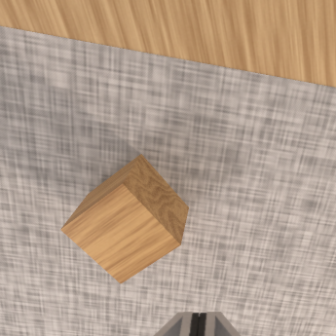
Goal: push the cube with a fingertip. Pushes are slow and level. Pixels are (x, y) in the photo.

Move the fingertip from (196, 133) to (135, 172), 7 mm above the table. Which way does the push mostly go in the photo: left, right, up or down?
left

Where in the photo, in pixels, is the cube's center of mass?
(131, 217)

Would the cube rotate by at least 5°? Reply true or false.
true
